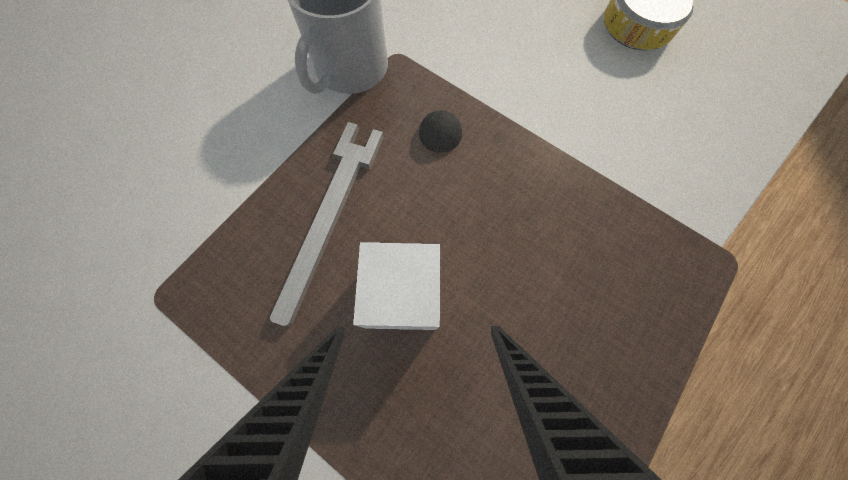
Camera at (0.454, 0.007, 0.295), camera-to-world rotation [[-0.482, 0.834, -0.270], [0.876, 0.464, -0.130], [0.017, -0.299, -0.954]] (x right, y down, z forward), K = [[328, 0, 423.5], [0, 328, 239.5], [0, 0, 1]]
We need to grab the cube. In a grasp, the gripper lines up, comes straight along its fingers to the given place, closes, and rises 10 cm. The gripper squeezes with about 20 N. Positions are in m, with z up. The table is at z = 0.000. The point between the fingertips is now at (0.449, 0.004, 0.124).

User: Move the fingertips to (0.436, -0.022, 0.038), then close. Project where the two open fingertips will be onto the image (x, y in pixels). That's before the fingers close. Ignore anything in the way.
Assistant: (349, 302) and (444, 301)

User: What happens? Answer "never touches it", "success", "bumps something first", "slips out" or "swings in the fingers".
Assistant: success
